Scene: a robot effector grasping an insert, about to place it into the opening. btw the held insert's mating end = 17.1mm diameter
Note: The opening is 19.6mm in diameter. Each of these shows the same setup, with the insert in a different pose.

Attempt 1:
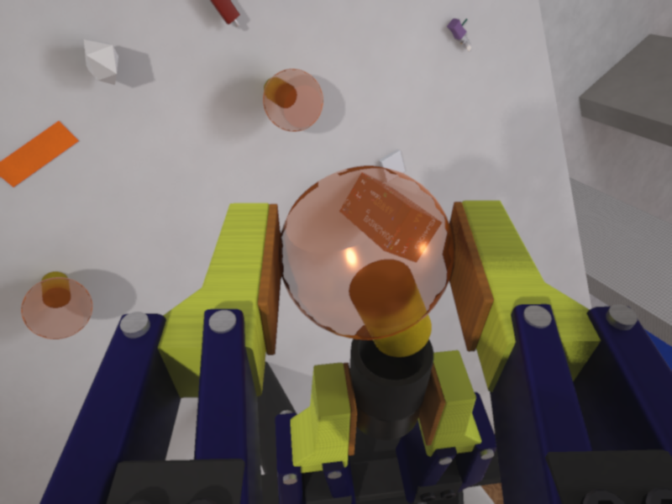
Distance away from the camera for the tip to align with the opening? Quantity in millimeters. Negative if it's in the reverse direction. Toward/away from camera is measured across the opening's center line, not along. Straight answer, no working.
-1.1
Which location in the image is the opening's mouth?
(392, 349)
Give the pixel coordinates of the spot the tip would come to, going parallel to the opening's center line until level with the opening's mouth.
(400, 348)

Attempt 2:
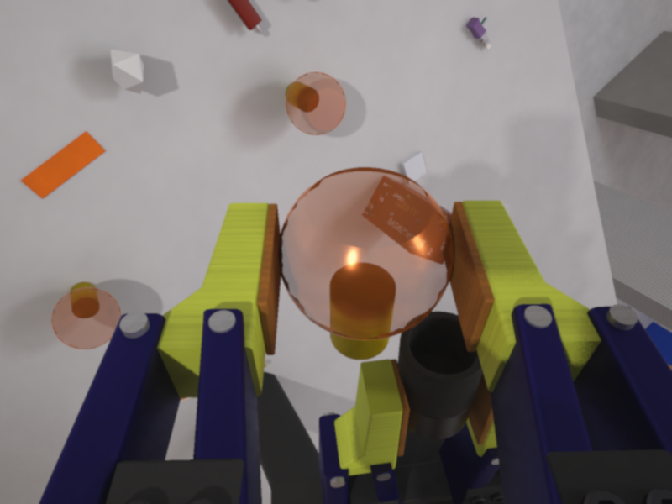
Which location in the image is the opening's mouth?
(443, 343)
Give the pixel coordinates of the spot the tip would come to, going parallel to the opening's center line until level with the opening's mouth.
(359, 338)

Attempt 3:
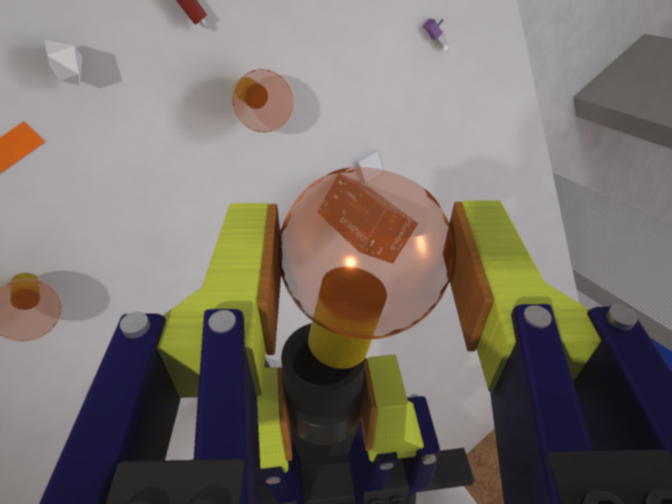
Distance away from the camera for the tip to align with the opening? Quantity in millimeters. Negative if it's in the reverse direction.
1.2
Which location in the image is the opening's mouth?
(323, 354)
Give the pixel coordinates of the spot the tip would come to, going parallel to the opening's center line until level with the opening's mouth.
(337, 357)

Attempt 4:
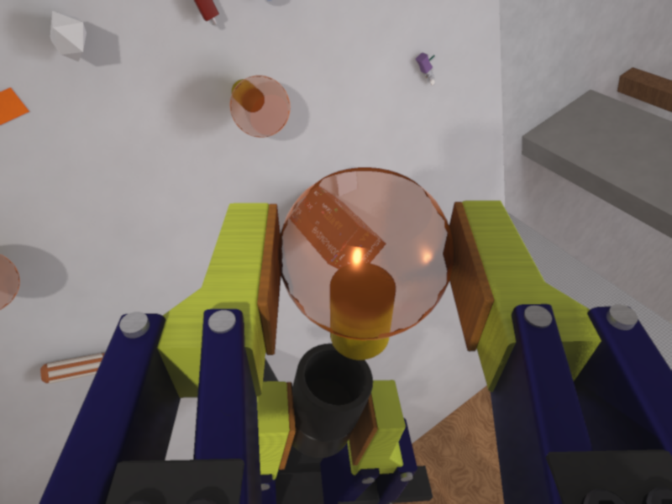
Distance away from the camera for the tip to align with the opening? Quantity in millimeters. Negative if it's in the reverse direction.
-2.5
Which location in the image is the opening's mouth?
(335, 375)
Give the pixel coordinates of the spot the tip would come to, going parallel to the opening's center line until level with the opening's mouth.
(345, 372)

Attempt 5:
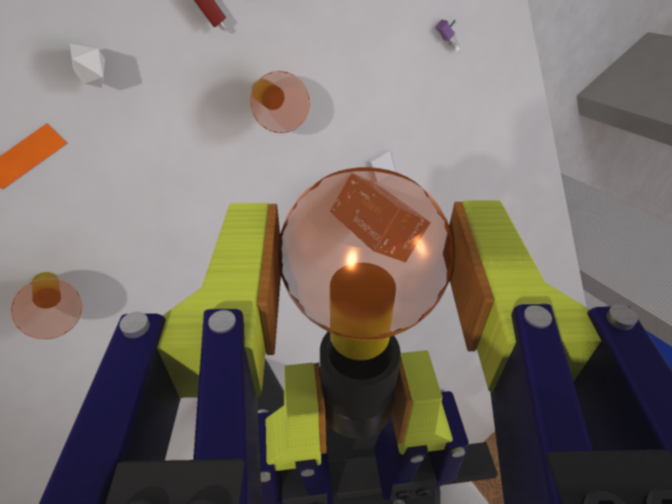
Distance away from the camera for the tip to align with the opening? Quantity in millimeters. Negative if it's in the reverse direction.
0.7
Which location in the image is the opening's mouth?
(360, 350)
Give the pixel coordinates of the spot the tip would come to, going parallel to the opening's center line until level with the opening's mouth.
(358, 352)

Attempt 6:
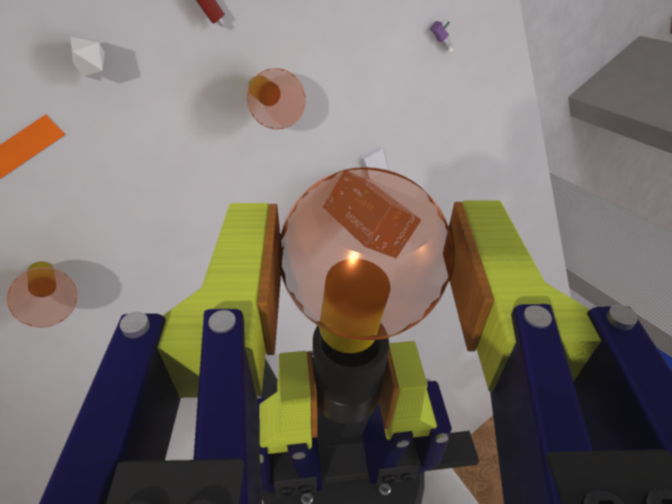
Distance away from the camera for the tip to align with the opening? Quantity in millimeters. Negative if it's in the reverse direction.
5.1
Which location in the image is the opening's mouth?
(351, 339)
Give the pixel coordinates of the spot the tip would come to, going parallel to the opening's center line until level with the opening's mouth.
(346, 352)
